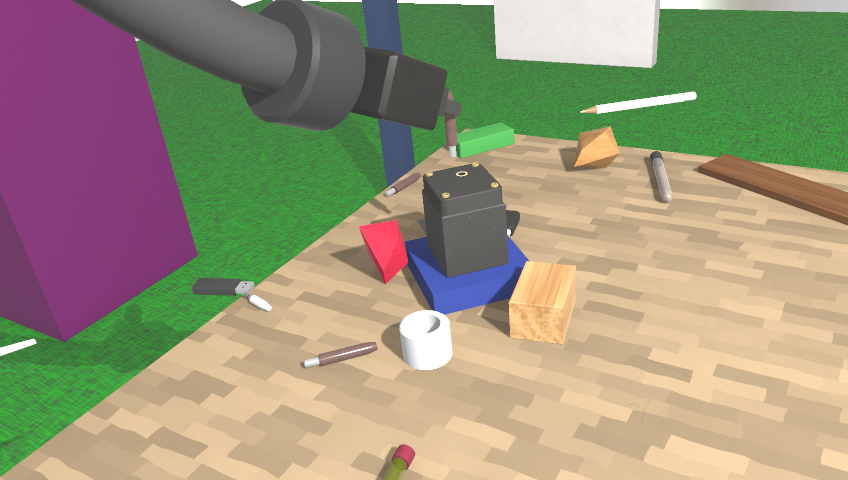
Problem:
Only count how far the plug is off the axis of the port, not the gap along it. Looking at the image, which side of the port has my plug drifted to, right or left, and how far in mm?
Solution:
Left, 5.7 mm
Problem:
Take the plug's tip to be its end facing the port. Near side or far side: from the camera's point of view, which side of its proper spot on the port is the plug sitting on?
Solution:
Far side
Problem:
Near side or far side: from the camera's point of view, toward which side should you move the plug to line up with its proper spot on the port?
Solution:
Near side
